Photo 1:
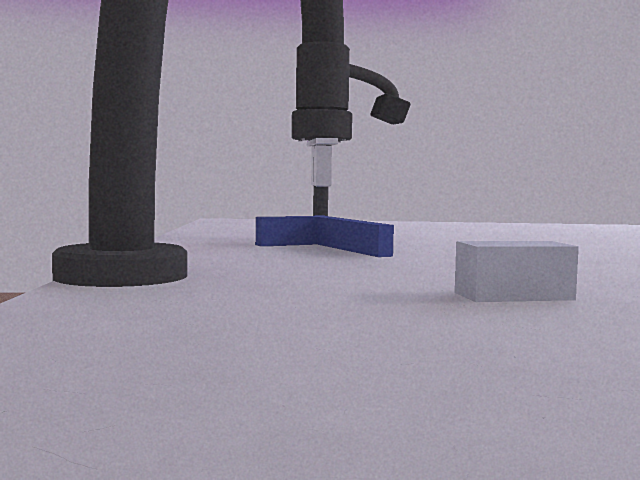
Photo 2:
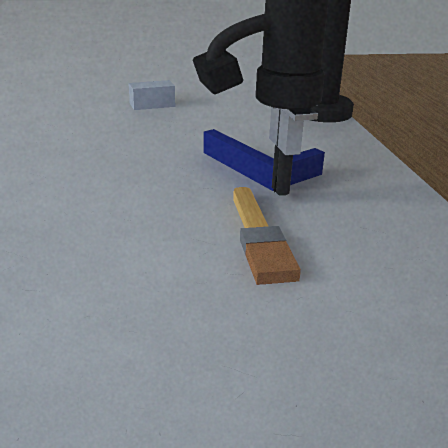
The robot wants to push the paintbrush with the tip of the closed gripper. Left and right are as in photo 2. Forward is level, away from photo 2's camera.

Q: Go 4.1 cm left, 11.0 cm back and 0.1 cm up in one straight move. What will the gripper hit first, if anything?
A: The paintbrush
